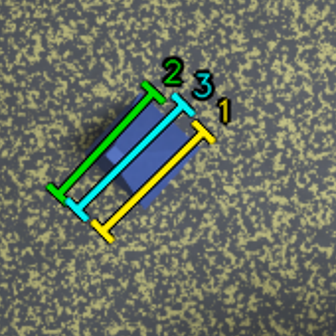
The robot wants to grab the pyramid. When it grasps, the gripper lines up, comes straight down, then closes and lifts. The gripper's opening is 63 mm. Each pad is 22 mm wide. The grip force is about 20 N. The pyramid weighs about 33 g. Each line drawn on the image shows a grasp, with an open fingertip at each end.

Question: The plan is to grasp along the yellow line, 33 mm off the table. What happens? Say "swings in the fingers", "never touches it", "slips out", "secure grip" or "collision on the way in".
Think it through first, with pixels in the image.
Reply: Open fingertips: [102, 231] and [203, 132]
Way in: clear.
The fingers overlap it by 14 mm from their tips.
Width at the pads: 19 mm
Once gripped, the pads press on it about 15° from head-on.
Weight: about 33 g
Center of mass: [135, 151], 8 mm horizontally from the middle of where it's gripped
The pads can hold that.
Answer: secure grip
